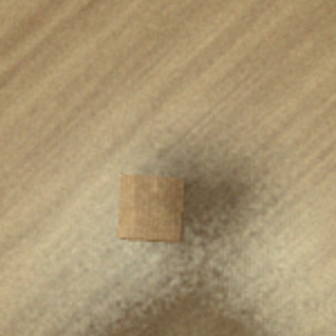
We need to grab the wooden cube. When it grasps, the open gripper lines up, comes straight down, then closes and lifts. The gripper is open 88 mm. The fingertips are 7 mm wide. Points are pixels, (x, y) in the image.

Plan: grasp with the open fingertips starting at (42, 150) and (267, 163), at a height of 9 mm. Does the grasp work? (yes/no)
no
